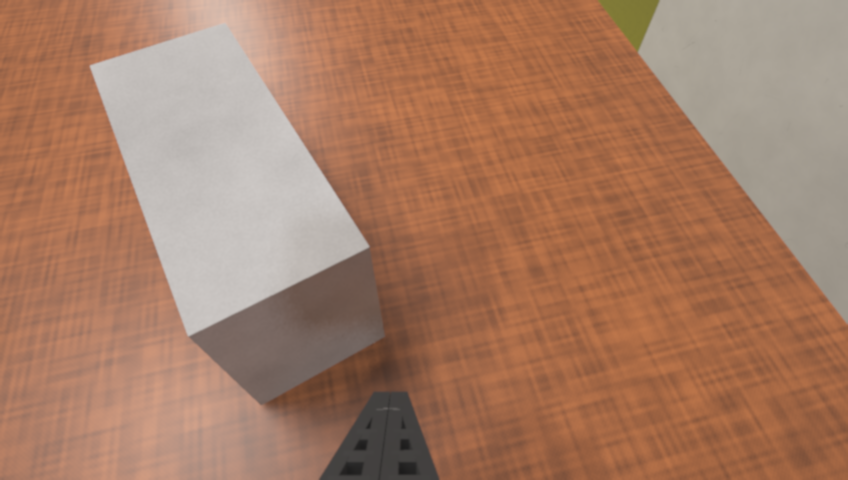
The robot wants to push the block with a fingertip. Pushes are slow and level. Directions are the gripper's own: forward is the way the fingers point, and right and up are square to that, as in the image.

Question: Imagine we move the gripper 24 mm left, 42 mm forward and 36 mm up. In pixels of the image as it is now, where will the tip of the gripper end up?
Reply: (321, 225)

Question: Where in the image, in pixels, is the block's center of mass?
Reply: (242, 205)

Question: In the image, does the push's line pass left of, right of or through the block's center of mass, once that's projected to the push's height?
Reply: Right of it

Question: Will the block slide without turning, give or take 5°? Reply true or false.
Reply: false

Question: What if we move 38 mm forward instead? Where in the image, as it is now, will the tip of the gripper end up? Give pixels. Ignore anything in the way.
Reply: (397, 332)

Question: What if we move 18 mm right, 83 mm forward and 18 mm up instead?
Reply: (446, 240)

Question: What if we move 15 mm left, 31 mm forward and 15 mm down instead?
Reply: (351, 385)
